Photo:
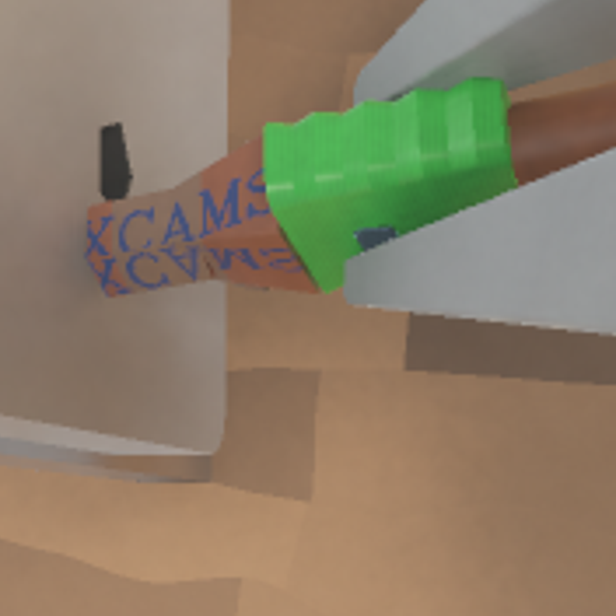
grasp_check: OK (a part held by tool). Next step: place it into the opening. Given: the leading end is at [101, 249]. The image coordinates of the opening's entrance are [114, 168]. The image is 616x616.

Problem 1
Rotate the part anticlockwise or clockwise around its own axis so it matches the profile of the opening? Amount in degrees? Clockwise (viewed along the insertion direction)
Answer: anticlockwise, 16 deg
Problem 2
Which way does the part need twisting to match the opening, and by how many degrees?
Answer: Counterclockwise, 16°
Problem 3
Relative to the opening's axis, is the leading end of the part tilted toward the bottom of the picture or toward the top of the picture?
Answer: down
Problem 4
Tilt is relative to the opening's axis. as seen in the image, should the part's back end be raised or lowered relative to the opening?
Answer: it should be lowered.
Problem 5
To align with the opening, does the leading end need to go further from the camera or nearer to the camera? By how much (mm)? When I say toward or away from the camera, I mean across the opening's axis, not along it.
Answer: further, 6.3 mm
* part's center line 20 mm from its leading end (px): [328, 206]
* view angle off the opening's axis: 70 deg
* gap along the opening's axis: 0.5 mm
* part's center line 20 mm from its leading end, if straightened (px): [329, 230]
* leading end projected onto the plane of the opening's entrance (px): [95, 250]
